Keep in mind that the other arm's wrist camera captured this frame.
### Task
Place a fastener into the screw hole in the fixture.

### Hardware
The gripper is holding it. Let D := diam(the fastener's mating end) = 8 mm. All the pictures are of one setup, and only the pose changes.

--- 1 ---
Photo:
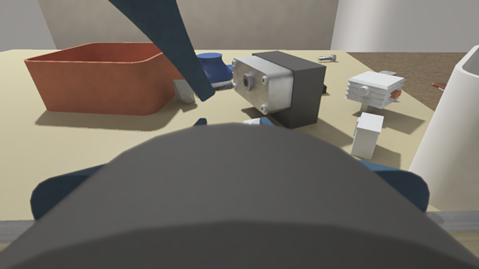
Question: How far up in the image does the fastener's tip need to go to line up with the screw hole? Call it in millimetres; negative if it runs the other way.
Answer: 0.0
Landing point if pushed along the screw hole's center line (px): (245, 82)

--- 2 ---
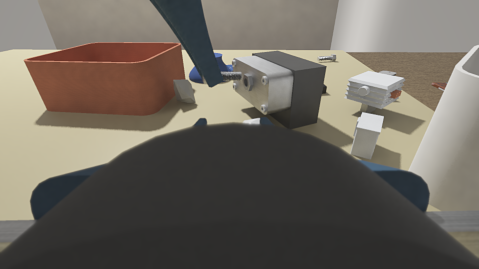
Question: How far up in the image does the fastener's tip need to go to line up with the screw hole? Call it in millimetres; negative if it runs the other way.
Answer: -6.3
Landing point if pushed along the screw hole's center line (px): (245, 75)

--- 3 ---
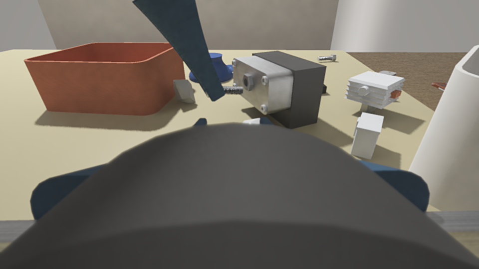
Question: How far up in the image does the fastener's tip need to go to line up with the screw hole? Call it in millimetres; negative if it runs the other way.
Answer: 6.8
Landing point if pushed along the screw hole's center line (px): (245, 90)

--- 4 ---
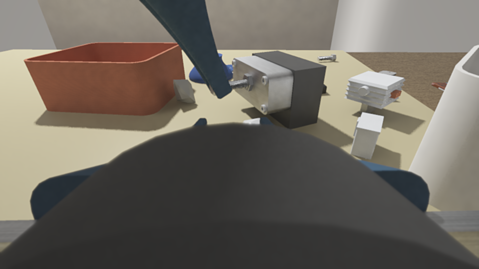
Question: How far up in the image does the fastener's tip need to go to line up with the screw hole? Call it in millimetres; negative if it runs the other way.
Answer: 0.9
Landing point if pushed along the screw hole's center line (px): (246, 83)

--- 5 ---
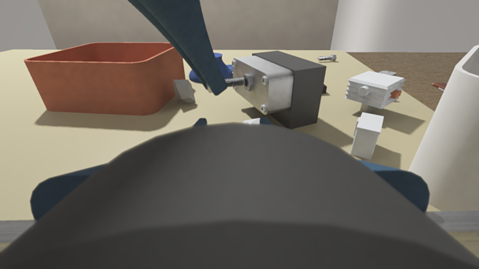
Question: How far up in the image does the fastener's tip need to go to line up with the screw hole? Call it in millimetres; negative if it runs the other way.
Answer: -1.3
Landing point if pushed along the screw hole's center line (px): (245, 81)

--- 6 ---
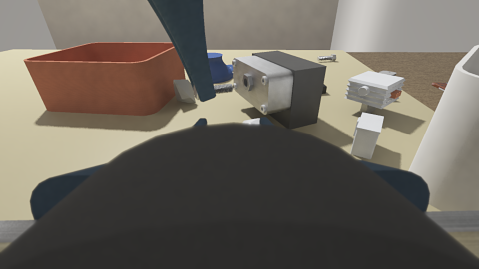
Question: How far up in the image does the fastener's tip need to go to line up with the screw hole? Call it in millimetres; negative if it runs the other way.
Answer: 2.6
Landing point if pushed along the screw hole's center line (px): (245, 85)

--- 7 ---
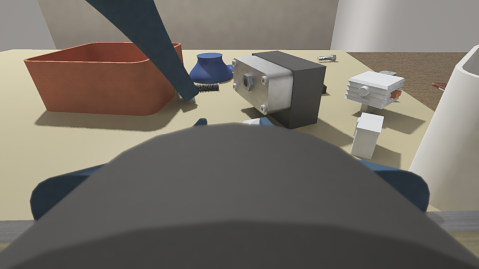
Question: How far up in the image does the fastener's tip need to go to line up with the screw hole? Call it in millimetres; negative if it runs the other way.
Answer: 0.7
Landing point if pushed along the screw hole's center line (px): (249, 82)

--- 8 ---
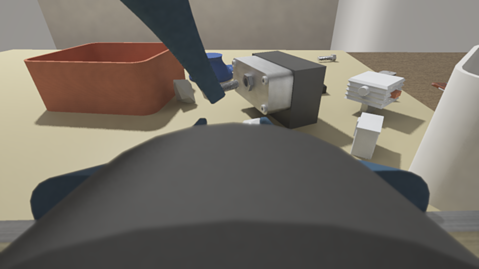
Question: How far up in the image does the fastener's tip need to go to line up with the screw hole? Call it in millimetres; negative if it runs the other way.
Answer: 0.0
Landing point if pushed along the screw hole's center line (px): (245, 82)
